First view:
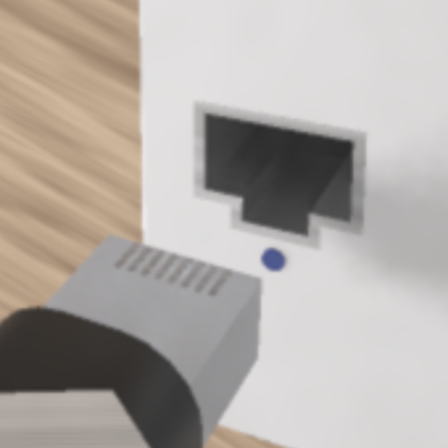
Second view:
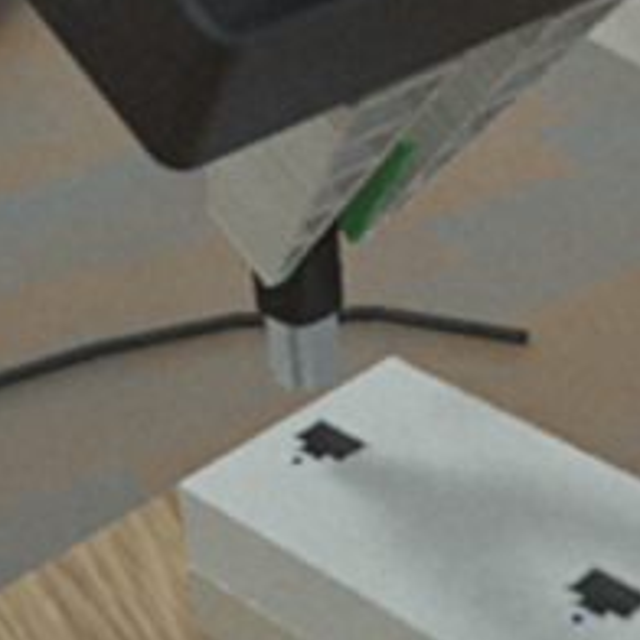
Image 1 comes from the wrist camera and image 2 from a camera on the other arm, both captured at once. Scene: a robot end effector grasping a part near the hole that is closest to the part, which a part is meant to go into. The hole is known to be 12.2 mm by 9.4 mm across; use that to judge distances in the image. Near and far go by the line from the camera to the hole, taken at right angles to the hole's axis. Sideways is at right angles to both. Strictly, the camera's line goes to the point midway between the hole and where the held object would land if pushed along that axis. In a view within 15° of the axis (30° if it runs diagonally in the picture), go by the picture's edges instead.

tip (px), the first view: (183, 293)
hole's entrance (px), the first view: (276, 166)
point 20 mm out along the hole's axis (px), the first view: (184, 286)
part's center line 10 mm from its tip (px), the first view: (127, 367)
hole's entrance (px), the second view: (330, 440)
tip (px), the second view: (306, 374)
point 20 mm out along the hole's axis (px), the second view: (323, 353)
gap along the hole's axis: 16 mm
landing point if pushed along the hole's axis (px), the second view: (312, 445)
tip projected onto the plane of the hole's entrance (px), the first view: (256, 196)

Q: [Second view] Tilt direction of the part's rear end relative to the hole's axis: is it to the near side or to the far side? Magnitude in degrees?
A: 0°

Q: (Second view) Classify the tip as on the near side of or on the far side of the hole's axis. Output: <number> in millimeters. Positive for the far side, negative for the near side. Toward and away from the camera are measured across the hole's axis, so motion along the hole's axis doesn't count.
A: -1

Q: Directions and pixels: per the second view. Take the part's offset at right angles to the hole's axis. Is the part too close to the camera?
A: Yes.

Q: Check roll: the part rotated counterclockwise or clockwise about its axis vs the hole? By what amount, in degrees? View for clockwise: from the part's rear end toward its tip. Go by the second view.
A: clockwise, 2°
